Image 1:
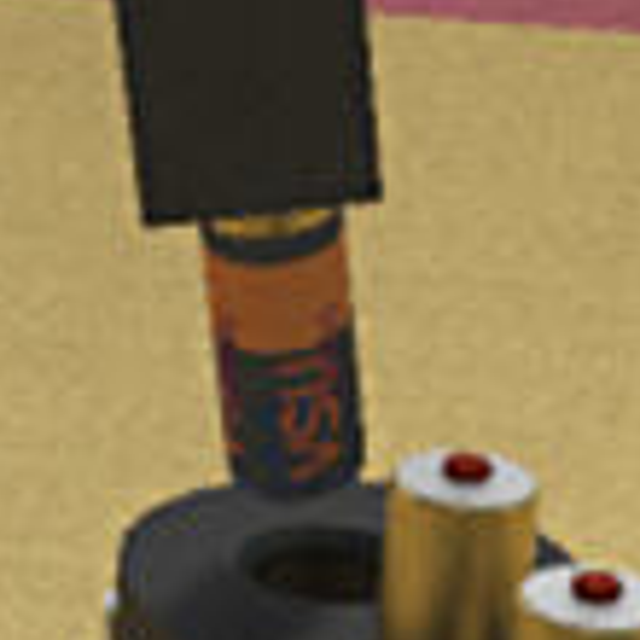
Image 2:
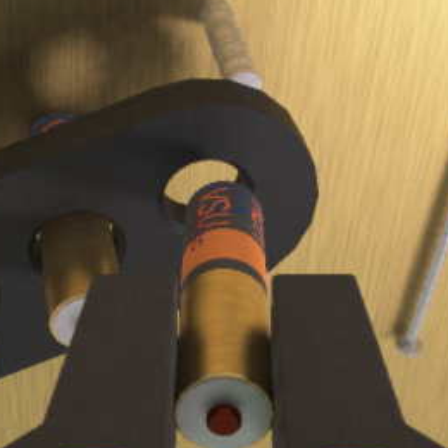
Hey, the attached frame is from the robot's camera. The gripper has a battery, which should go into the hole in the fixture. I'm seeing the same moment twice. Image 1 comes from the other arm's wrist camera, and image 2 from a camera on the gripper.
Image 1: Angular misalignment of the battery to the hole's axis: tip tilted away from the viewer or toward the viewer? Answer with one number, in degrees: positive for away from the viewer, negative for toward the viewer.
12
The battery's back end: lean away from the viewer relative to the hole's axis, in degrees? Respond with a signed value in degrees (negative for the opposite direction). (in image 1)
-12
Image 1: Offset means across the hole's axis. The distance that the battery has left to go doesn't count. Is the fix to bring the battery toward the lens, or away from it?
Toward the lens, 0.7 mm.
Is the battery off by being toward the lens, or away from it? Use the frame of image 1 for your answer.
Away from the lens, 0.7 mm.
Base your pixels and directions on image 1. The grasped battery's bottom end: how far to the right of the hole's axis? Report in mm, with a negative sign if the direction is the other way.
-3.2
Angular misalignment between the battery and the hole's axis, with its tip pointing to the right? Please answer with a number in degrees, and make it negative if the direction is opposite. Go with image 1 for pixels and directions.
9
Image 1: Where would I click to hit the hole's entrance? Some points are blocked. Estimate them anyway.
(331, 564)
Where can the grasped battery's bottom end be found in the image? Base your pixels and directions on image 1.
(297, 464)
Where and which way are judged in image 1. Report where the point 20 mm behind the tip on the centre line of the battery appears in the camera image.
(273, 236)
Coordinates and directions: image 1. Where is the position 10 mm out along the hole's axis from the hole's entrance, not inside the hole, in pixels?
(343, 440)
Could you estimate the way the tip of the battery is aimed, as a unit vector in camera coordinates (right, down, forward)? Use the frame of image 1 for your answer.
[0.12, 0.80, 0.59]
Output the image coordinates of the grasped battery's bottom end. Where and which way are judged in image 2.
(224, 214)
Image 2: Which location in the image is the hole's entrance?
(206, 199)
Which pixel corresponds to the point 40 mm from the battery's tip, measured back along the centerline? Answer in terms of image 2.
(224, 392)
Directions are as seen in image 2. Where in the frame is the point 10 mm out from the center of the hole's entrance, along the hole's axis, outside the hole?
(219, 243)
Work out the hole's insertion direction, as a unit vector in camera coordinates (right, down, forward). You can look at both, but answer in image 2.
[-0.19, -0.66, 0.73]
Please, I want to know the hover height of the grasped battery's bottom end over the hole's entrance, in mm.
7.5 mm
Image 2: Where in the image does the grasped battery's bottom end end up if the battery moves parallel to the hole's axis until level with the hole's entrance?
(213, 181)
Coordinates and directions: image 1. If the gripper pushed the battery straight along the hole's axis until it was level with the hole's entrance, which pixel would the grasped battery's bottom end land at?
(289, 556)
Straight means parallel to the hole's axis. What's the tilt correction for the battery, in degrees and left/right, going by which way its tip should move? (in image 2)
8° left
